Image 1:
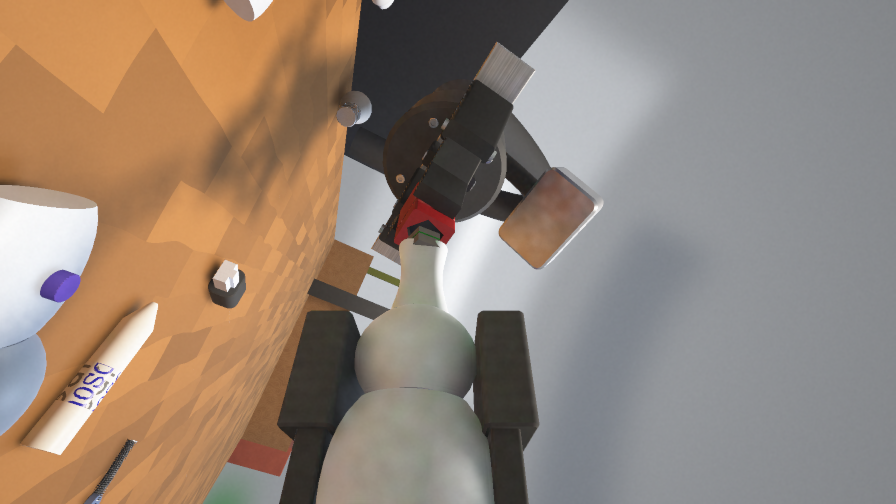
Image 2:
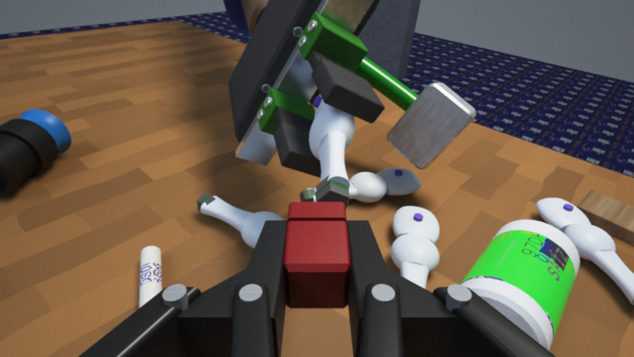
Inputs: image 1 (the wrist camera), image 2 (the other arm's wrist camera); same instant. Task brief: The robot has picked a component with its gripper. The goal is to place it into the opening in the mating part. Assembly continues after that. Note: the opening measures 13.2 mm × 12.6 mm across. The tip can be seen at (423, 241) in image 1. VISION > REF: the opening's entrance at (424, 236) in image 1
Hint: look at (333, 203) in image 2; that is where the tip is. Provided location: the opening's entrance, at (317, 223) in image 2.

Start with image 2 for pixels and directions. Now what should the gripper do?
Turn the component 25° clockwise, as seen from its back end. Move the component 5 mm left and 3 mm toward the camera. Then guide it straight in.
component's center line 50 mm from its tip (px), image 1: (416, 365)
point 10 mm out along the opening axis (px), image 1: (422, 252)
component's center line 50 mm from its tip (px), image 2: (331, 129)
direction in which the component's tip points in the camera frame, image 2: [-0.02, 0.59, -0.81]
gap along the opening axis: 13 mm
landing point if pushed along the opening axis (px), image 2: (334, 230)
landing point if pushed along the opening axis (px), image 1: (425, 221)
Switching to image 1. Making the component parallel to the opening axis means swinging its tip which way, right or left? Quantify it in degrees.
right, 1°
